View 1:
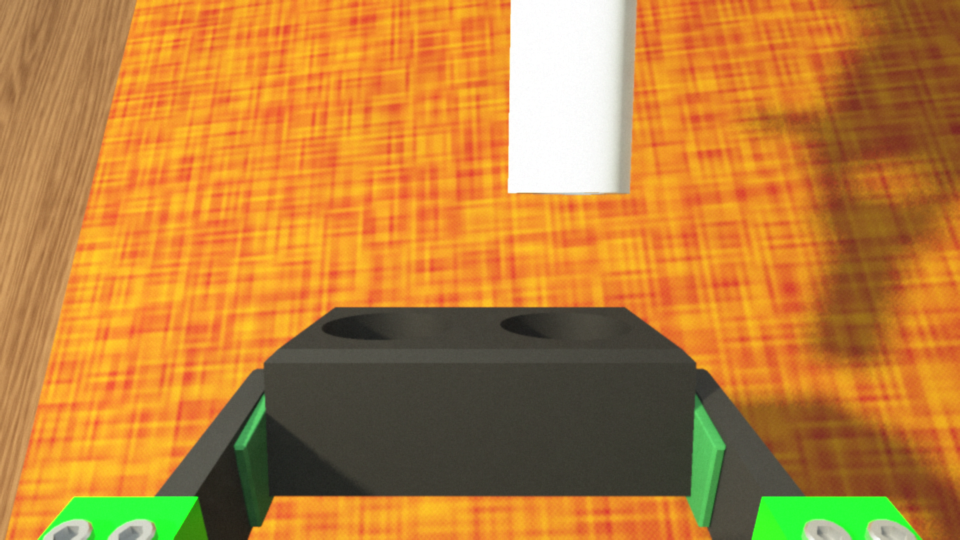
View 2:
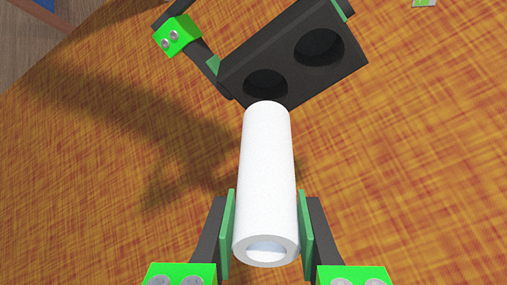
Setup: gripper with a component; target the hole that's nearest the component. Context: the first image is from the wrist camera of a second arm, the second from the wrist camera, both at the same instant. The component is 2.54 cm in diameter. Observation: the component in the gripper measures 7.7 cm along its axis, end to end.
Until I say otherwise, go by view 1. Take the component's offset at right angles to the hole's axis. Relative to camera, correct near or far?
Near

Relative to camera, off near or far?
Far

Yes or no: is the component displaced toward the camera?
No
